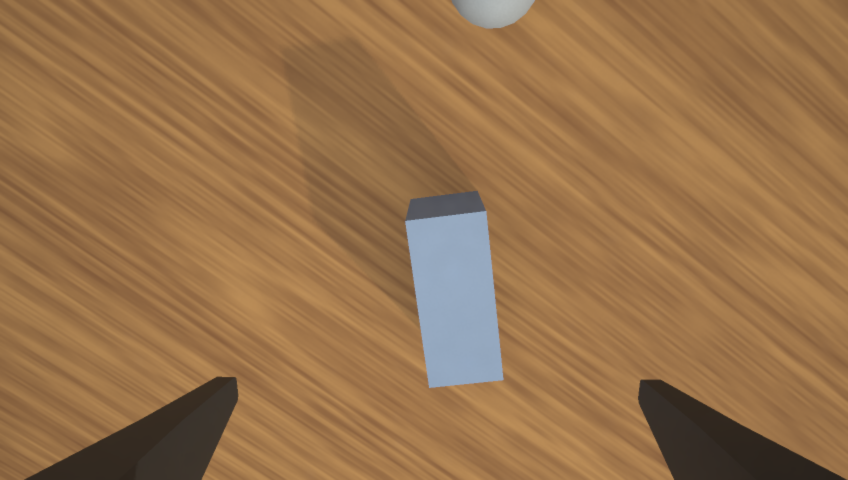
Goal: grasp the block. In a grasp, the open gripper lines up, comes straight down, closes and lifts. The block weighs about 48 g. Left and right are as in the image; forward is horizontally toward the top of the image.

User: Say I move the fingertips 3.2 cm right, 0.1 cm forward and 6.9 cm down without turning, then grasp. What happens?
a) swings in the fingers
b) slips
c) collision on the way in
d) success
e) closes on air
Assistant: d

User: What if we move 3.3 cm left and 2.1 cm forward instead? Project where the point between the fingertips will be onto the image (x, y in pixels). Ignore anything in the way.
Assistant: [286, 302]

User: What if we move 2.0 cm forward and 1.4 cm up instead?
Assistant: [437, 334]

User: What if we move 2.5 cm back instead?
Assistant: [437, 478]

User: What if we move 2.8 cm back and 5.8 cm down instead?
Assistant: [435, 371]
